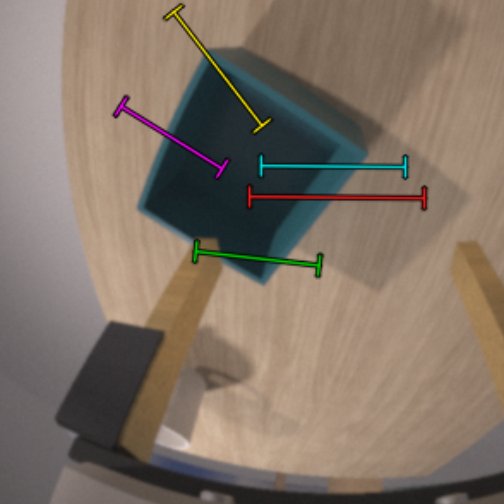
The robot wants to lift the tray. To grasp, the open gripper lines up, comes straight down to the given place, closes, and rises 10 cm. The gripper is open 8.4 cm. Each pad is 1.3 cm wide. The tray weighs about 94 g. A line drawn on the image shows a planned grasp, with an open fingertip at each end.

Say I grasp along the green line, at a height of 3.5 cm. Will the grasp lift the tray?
No
